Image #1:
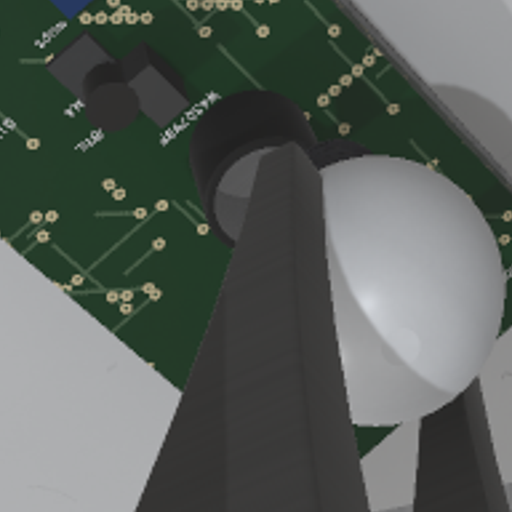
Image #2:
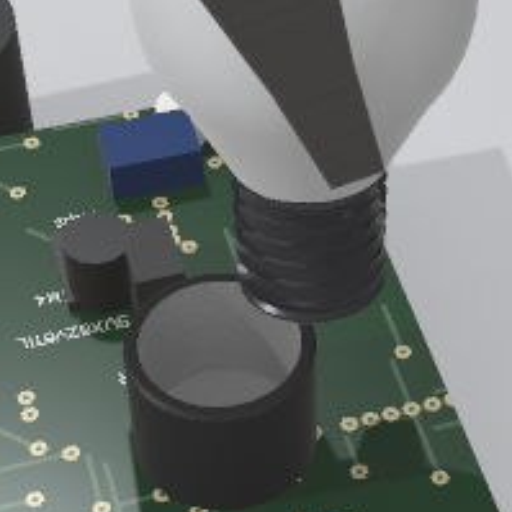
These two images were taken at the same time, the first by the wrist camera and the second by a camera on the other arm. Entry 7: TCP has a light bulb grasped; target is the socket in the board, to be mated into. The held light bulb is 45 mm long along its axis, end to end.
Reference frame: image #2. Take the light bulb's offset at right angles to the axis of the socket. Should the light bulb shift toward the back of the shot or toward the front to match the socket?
Toward the front
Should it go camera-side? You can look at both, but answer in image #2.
Yes.
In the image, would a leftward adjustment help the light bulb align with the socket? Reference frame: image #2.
Yes
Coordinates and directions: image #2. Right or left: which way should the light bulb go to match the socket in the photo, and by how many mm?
Left, 8.8 mm
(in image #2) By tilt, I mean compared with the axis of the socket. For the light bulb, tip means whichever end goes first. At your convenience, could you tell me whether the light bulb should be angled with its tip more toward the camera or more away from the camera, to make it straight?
Away
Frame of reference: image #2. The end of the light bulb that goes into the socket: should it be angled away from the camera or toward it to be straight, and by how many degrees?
Away from the camera, 10°
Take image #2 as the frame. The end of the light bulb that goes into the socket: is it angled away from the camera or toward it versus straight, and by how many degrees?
Toward the camera, 10°
